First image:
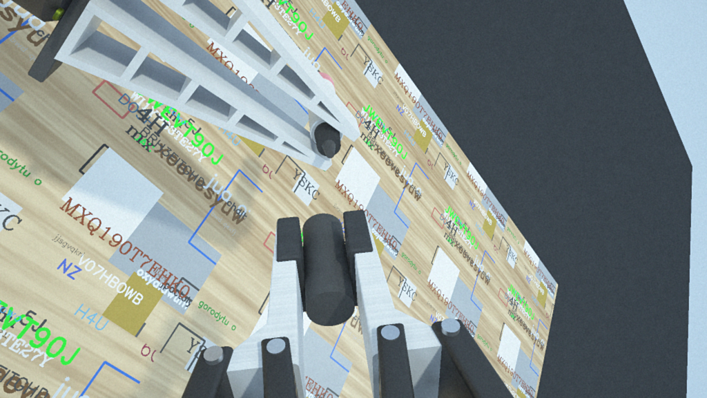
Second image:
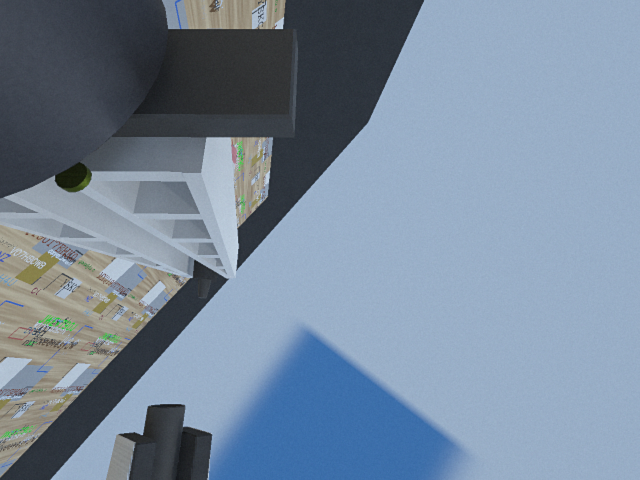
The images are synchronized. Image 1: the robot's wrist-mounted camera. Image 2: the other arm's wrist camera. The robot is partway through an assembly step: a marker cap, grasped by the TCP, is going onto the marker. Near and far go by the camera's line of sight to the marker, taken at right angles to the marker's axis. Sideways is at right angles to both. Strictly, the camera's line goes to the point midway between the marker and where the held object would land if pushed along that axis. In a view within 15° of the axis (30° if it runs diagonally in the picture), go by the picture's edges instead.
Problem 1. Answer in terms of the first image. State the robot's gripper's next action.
Move the marker cap 0.68 cm right and 0.53 cm to the near side. Then slide it straight on.
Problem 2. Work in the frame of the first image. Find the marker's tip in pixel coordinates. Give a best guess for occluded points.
[330, 154]
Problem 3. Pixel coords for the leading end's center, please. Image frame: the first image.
[322, 229]
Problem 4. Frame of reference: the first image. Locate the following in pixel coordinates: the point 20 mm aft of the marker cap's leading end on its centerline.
[326, 265]
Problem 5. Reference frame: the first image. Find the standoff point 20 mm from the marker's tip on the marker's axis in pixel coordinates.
[333, 178]
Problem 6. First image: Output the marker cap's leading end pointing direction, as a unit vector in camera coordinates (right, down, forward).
[-0.10, -0.55, 0.83]
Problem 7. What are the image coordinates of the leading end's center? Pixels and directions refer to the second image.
[167, 405]
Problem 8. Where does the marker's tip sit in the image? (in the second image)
[202, 297]
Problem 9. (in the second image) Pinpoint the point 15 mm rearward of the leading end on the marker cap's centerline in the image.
[160, 446]
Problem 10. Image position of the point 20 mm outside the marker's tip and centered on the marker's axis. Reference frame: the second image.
[196, 342]
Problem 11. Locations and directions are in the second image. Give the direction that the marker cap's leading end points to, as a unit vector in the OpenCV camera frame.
[0.01, -0.94, 0.35]
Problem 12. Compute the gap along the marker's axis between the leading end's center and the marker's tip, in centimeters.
4.57
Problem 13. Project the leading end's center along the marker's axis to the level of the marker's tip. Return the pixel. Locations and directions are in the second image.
[183, 297]
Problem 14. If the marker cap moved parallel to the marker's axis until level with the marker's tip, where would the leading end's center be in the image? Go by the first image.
[316, 167]
